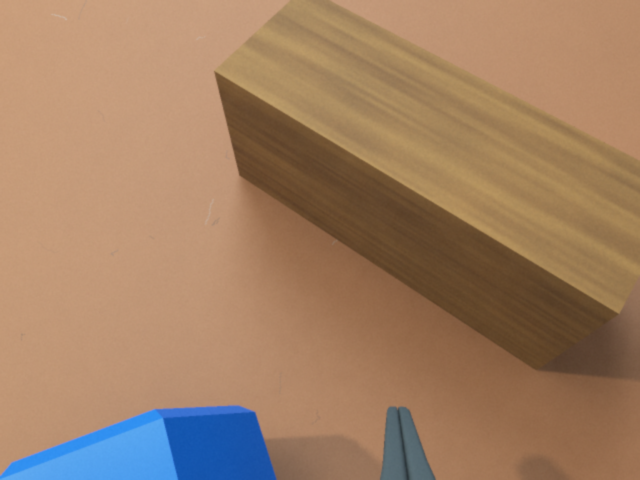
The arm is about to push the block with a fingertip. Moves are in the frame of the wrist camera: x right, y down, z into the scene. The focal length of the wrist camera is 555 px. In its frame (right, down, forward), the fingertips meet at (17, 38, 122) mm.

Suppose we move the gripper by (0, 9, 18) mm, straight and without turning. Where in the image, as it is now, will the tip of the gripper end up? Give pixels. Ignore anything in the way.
(387, 428)

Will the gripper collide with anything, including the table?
No.
